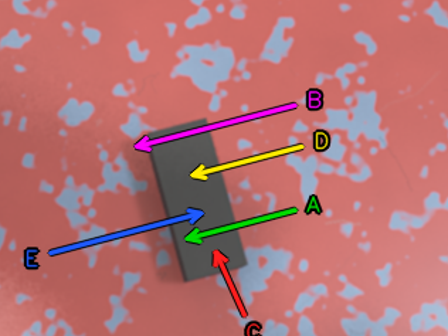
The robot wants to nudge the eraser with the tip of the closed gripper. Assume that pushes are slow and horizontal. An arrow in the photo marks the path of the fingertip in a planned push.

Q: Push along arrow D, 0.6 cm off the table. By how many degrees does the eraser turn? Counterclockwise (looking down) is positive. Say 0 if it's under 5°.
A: 34
